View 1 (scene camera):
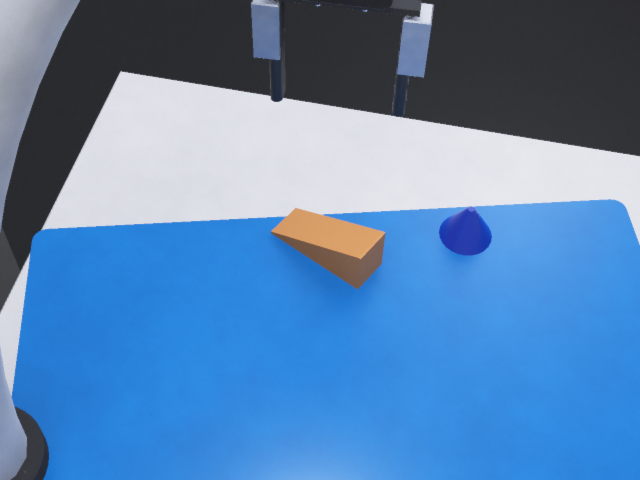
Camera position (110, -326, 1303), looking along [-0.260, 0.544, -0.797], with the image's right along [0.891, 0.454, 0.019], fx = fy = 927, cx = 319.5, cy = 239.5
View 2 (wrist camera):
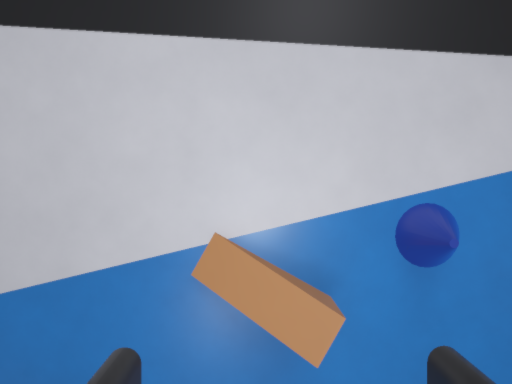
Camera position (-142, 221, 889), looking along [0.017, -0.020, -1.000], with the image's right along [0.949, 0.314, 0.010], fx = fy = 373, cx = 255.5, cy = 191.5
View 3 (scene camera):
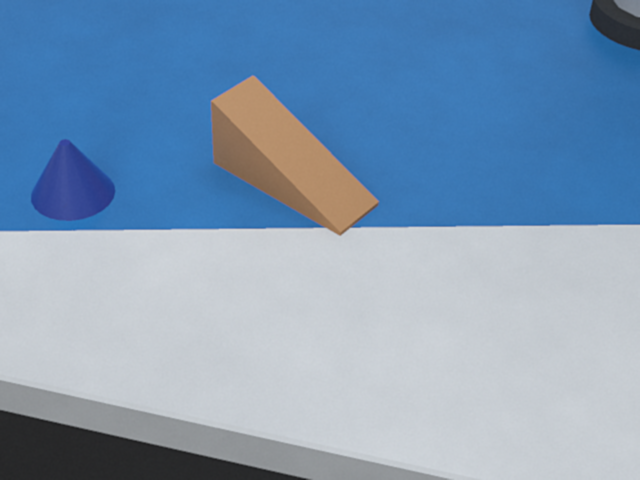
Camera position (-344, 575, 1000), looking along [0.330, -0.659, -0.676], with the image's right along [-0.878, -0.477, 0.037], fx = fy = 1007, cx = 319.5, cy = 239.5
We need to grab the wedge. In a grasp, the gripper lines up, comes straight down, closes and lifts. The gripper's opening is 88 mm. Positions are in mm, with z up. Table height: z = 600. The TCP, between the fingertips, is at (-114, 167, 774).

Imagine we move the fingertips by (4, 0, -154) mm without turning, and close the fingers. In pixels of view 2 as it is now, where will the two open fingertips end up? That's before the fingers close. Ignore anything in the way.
(210, 268) and (331, 267)

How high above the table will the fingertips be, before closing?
20 mm

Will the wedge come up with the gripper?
No
